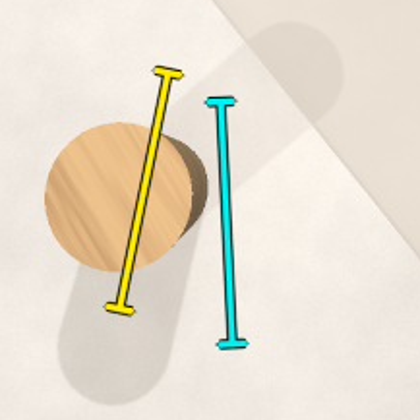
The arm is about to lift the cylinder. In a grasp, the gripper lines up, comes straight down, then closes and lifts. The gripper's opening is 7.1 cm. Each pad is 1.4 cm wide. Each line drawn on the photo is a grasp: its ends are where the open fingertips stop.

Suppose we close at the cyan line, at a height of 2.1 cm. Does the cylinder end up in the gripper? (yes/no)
no
